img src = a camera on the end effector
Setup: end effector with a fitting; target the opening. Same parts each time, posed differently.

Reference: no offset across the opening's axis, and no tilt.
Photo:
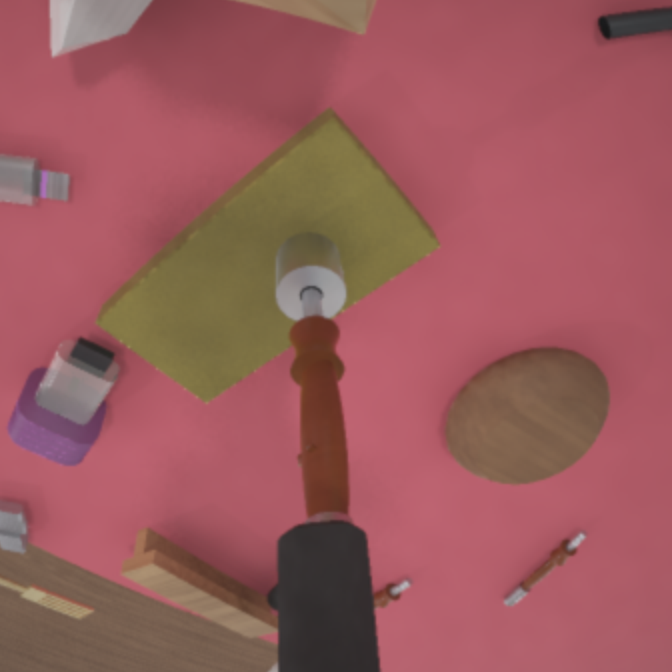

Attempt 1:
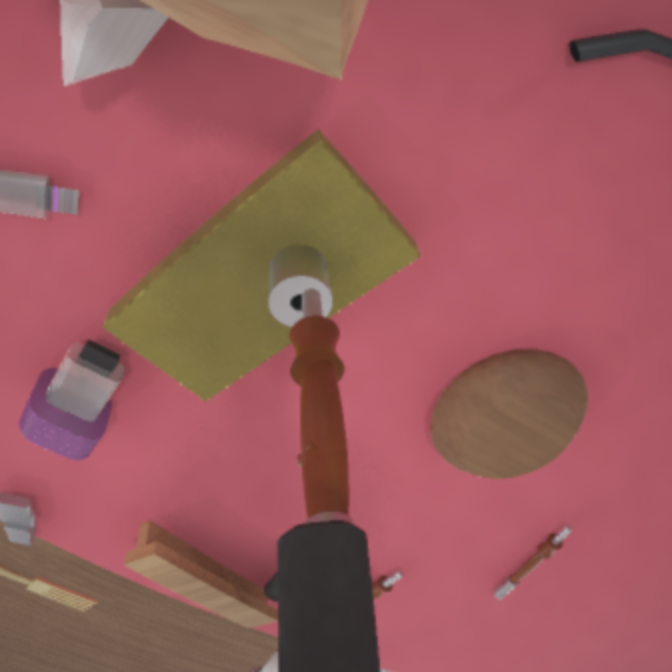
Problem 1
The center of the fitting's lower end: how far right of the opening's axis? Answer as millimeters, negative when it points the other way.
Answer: 2.4
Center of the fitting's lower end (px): (311, 295)

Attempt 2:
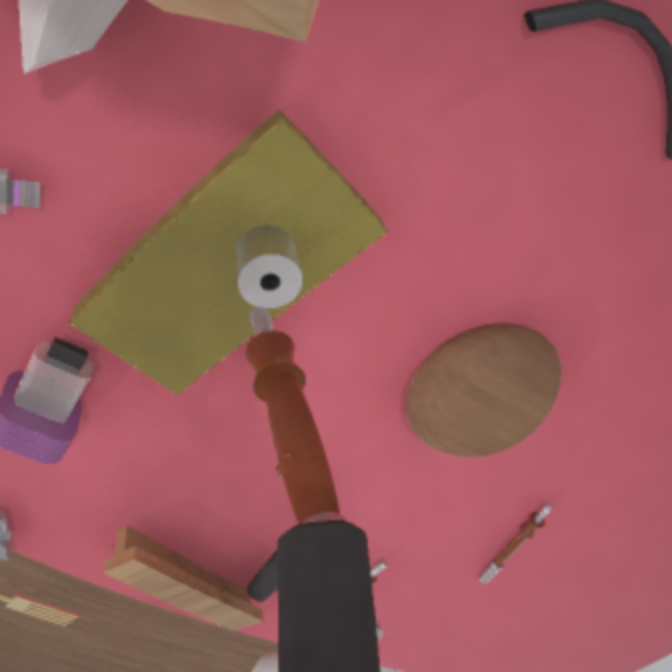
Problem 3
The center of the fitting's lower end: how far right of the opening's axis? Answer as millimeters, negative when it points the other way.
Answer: -3.2
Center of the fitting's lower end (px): (259, 314)

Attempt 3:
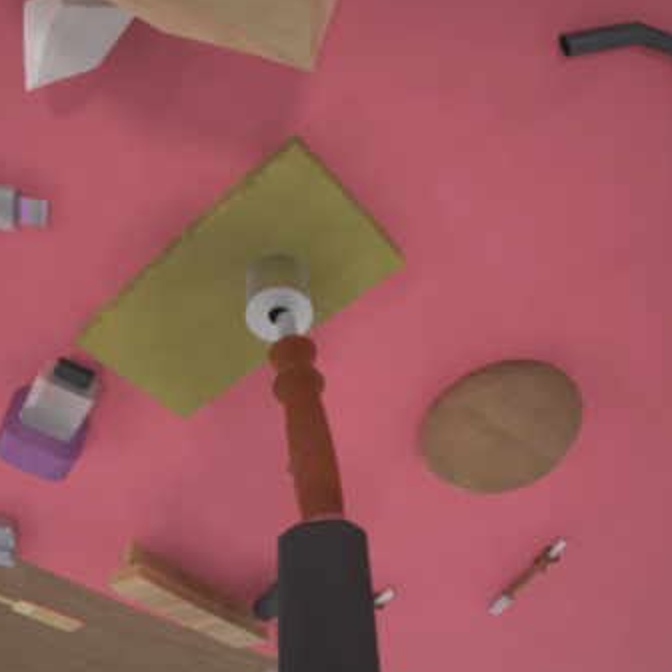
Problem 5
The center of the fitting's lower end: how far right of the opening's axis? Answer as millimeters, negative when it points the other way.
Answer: 1.4
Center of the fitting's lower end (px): (285, 319)
